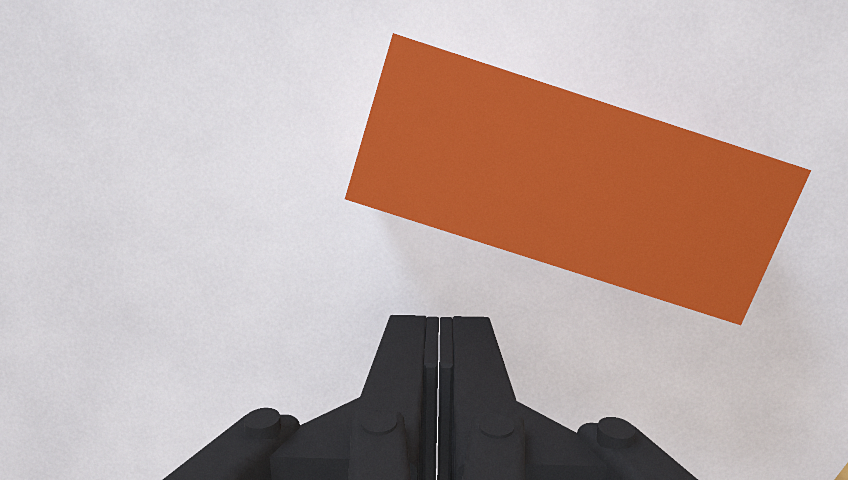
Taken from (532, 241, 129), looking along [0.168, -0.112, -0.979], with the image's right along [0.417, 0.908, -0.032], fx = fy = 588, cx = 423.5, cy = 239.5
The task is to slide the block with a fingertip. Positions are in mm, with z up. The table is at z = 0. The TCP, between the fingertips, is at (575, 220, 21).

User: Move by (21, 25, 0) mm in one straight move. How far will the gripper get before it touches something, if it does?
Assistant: All the way

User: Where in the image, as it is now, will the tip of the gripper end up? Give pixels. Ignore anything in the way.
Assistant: (597, 411)
